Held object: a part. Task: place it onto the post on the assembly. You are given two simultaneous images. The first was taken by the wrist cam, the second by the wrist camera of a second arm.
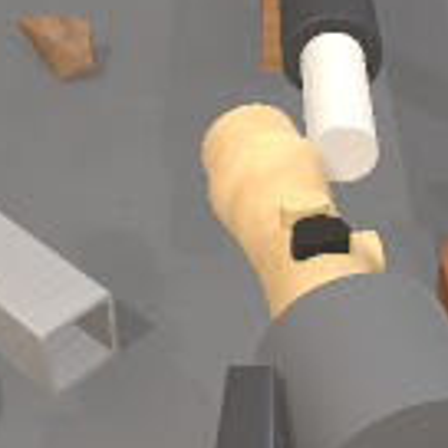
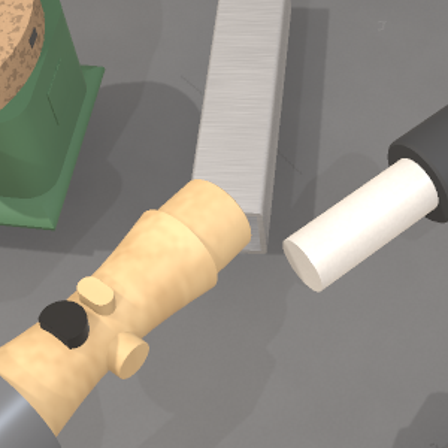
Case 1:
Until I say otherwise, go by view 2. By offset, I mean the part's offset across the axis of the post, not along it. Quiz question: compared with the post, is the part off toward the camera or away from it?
Away from it
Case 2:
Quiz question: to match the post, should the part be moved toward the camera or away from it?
Toward it
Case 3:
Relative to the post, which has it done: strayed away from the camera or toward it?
away
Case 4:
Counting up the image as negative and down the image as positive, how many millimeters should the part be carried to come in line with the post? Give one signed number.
+17.5 mm
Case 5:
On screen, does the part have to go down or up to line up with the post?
Down
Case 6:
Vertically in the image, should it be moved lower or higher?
Lower
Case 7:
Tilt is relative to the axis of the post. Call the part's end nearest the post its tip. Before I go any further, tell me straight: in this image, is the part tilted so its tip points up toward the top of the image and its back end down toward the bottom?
Yes
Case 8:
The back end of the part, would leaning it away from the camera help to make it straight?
Yes
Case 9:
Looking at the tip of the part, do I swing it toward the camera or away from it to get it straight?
Toward
